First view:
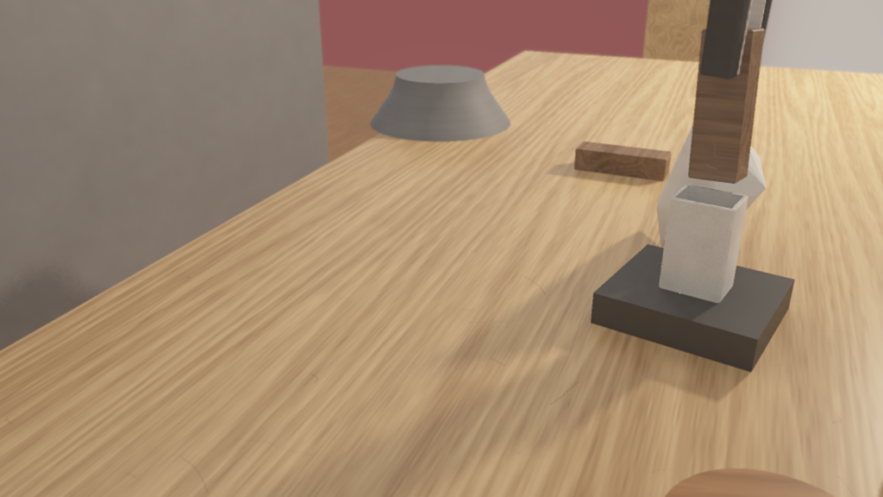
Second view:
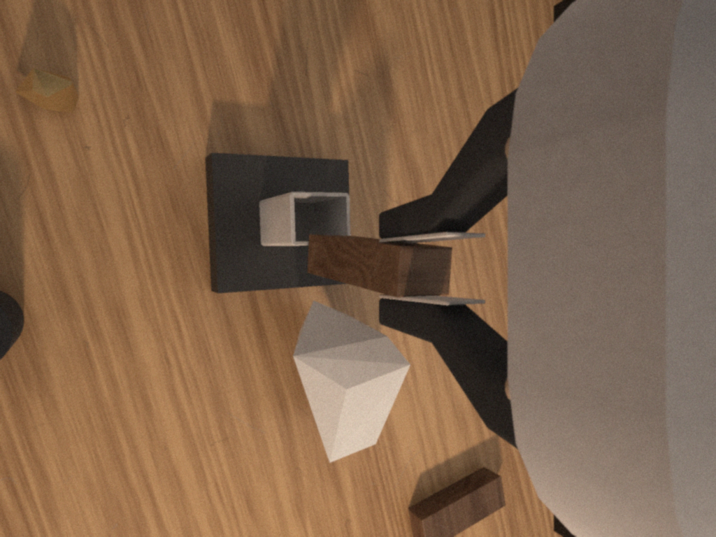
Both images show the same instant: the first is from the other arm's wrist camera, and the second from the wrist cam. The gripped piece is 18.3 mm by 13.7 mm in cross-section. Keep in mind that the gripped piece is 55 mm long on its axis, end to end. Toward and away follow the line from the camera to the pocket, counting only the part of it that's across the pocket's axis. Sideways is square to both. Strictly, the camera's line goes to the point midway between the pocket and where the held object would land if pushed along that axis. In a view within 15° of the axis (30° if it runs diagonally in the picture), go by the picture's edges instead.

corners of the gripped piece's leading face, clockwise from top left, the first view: (689, 177), (701, 172), (745, 177), (734, 183)
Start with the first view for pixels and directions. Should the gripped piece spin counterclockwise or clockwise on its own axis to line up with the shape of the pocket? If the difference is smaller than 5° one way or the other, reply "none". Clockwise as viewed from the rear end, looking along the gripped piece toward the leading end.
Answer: none
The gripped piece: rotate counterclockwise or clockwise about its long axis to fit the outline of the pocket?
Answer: counterclockwise
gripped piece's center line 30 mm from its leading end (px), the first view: (725, 99)
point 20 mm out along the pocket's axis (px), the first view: (717, 144)
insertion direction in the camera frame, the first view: [0.00, 0.91, 0.41]
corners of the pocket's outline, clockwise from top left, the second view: (293, 195), (346, 196), (347, 240), (295, 241)
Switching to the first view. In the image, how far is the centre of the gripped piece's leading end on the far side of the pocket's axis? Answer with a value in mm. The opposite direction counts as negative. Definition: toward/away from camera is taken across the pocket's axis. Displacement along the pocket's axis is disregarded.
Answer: +13
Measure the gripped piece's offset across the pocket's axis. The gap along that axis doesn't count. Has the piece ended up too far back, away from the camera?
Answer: Yes
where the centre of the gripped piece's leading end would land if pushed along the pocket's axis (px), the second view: (326, 253)
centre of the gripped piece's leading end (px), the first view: (717, 177)
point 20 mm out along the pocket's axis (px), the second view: (345, 215)
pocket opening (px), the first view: (709, 196)
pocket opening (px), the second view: (321, 218)
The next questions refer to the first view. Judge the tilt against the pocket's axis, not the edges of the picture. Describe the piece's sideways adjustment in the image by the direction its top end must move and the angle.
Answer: Right, 2°
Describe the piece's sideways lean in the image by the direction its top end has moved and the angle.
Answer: Left, 2°
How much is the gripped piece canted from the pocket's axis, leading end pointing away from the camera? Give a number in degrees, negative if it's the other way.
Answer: -5
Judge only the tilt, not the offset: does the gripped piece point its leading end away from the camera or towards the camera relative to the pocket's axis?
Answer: towards
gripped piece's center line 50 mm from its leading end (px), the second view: (414, 269)
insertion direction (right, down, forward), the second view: [-0.47, -0.04, 0.88]
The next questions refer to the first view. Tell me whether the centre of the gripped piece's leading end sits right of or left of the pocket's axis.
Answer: right
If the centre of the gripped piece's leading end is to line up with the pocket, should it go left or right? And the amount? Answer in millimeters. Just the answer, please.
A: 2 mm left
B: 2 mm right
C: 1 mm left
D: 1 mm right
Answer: A
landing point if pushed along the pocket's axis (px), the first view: (716, 186)
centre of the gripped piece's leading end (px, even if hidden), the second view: (330, 253)
